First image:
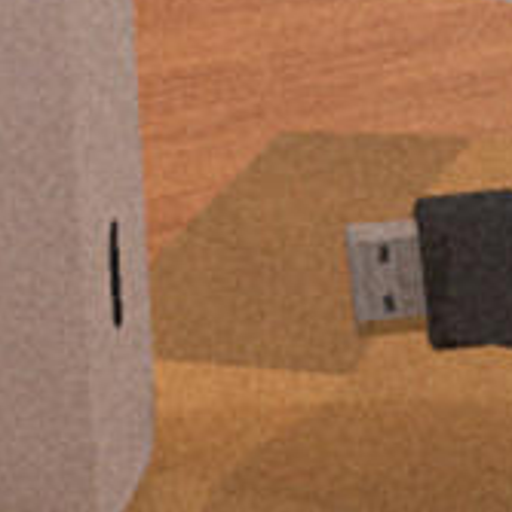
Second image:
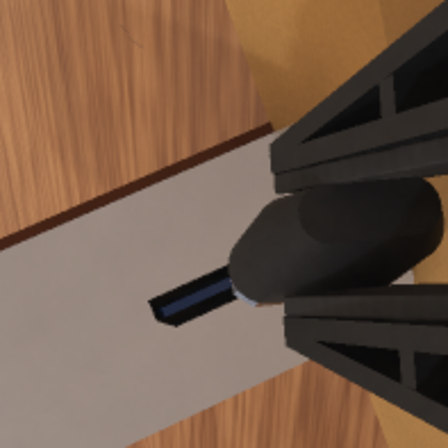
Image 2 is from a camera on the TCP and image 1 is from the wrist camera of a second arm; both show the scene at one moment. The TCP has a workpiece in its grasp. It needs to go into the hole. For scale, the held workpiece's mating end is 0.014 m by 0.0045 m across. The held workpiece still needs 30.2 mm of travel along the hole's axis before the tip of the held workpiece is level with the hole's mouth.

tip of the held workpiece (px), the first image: [350, 281]
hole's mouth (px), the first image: [115, 276]
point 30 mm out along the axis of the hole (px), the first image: [348, 282]
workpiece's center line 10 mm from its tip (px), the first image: [430, 273]
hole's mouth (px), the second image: [200, 296]
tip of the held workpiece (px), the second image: [291, 284]
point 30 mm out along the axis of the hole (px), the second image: [290, 283]
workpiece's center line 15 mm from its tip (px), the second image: [331, 246]
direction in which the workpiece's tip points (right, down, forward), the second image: [-0.03, 0.21, 0.98]
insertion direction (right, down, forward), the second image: [-0.18, 0.01, 0.98]
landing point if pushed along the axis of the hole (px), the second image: [200, 297]
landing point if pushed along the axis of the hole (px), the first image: [114, 276]
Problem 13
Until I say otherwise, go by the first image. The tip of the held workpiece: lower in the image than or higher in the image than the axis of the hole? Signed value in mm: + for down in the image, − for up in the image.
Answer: 0.0
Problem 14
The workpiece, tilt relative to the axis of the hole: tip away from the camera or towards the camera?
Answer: towards
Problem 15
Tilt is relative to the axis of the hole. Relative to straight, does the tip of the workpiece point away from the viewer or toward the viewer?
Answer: toward
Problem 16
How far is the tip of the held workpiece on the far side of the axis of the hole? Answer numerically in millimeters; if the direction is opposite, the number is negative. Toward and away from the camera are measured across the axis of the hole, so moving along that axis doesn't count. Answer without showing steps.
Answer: -0.2
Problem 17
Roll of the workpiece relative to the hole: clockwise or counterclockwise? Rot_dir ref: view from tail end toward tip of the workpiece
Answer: clockwise
